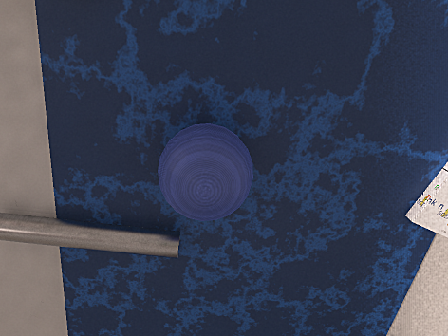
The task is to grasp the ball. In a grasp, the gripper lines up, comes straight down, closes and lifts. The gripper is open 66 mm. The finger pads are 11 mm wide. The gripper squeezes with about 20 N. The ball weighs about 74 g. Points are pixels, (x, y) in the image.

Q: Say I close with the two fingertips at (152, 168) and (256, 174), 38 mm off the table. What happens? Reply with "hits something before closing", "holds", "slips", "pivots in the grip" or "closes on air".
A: holds
